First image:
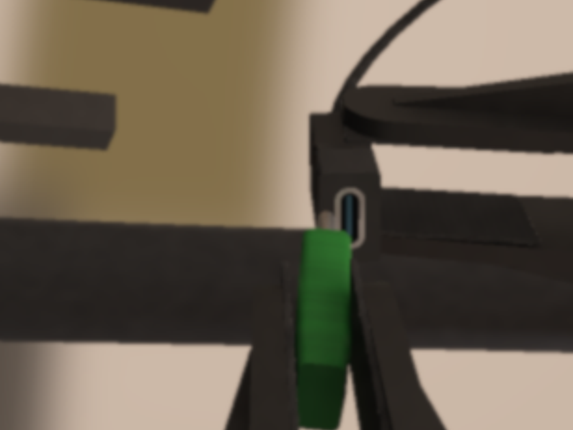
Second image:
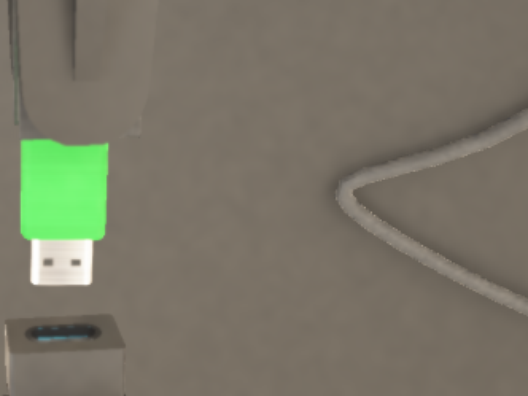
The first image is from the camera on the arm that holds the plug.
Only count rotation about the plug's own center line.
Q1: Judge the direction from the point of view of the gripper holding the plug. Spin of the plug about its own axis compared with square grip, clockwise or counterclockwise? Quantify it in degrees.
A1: clockwise, 5°
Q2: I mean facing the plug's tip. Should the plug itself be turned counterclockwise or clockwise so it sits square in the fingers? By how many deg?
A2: clockwise, 5°
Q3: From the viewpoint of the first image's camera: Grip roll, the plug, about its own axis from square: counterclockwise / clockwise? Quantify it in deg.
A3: clockwise, 5°
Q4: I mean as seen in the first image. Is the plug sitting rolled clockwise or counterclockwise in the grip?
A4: clockwise
